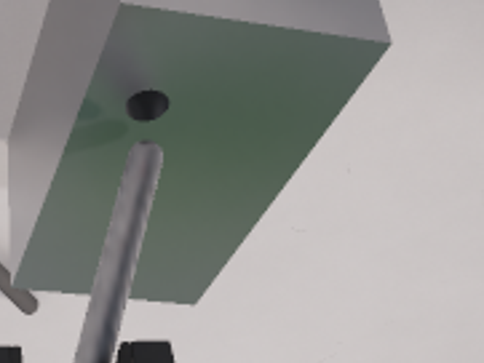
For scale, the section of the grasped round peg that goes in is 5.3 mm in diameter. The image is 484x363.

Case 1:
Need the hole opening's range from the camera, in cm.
14.2 cm
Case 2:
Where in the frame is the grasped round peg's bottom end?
(149, 142)
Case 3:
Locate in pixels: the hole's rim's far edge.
(148, 120)
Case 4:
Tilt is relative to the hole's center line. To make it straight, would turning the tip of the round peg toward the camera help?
No
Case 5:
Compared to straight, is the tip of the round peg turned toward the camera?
Yes
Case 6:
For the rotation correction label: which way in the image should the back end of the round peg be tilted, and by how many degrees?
Right, 19°
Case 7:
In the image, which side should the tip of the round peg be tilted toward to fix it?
Left
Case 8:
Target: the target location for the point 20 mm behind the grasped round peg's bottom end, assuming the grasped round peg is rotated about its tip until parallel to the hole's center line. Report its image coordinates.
(162, 251)
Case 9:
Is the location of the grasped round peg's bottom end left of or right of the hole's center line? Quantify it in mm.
0.3 mm left
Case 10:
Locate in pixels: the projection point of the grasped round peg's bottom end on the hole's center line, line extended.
(149, 127)
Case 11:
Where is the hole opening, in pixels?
(147, 106)
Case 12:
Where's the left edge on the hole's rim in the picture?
(125, 109)
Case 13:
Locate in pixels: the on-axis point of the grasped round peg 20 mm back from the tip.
(118, 261)
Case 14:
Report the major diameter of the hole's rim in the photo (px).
45
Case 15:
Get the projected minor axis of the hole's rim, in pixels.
30
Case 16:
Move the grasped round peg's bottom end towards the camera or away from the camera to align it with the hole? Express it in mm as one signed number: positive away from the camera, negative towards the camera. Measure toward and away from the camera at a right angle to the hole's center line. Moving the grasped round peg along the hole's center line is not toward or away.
-3.4
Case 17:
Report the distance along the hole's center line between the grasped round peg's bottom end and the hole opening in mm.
4.3 mm
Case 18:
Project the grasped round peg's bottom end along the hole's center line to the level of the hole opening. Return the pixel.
(146, 121)
